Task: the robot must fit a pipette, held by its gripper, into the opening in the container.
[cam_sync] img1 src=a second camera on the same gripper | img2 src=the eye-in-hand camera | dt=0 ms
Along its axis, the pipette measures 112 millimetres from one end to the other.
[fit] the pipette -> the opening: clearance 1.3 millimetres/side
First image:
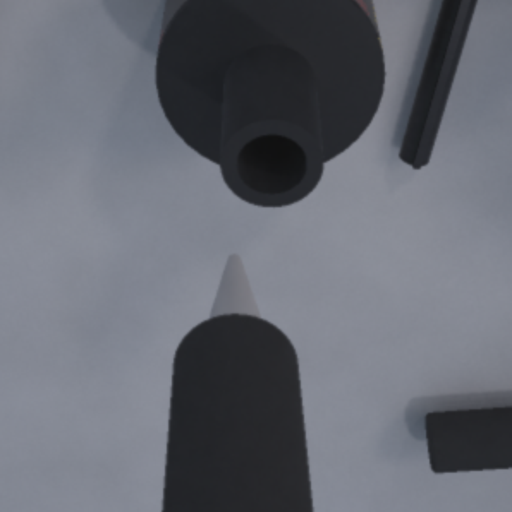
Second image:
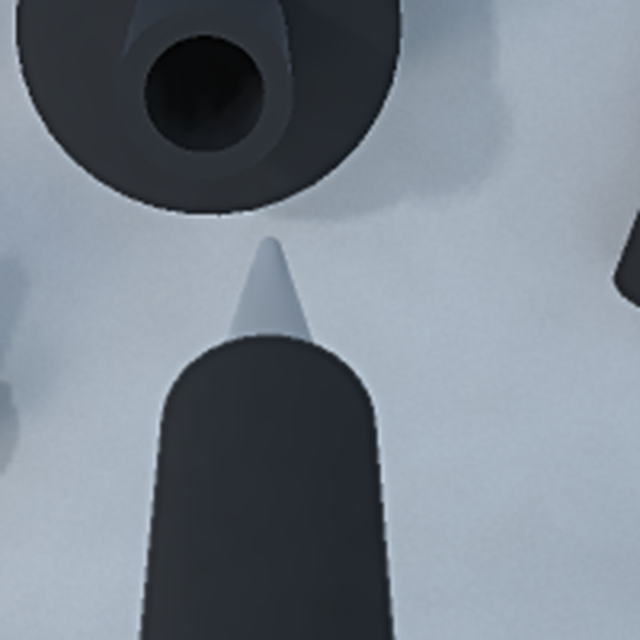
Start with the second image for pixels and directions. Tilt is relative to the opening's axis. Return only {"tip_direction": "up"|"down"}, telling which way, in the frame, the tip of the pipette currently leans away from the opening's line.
{"tip_direction": "up"}

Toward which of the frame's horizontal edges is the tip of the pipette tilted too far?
Toward the top edge

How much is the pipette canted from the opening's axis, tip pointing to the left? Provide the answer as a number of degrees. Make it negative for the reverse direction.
-1

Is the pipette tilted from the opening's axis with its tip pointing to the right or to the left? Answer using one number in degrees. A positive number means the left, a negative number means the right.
-1

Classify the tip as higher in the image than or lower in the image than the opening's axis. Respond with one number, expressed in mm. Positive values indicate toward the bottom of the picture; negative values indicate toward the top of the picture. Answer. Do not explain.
5.9

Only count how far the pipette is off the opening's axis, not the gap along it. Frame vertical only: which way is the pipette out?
Toward the bottom
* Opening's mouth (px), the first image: (271, 164)
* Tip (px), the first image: (234, 259)
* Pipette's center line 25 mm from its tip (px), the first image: (235, 337)
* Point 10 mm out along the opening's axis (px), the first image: (272, 192)
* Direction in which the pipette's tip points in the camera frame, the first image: [0.02, -0.36, 0.93]
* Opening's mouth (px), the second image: (204, 94)
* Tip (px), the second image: (269, 247)
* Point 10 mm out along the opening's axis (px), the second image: (203, 115)
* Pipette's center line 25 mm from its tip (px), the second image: (268, 377)
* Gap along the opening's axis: 40.0 mm
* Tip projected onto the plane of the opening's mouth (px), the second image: (264, 142)
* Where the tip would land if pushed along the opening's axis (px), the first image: (237, 139)

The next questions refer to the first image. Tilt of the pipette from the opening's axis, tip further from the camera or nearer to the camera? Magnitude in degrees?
9° further

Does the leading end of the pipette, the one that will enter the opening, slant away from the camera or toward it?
away
